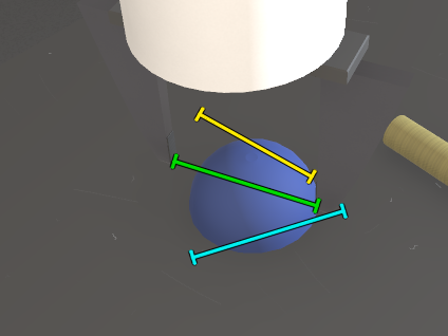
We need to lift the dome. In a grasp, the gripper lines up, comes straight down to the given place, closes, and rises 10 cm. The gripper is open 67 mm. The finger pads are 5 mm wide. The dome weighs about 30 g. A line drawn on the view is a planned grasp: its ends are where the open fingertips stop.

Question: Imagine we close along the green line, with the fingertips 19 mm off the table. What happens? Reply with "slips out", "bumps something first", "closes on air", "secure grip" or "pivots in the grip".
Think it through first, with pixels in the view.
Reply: Open fingertips: (174, 161) and (316, 205)
Way in: clear.
The fingers overlap it by 10 mm from their tips.
They meet a corner or a slope.
That's too steep for friction to hold.
Answer: slips out
